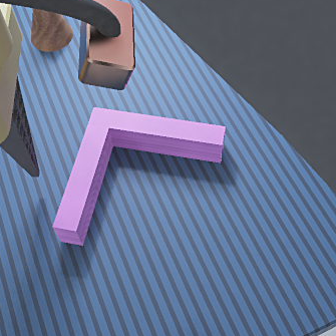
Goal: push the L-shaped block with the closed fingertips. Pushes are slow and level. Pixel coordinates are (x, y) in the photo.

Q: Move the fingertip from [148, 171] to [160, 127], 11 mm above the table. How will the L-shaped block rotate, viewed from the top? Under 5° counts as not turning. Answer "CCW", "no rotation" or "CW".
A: CCW

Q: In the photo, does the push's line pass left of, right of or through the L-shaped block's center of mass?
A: Right of it
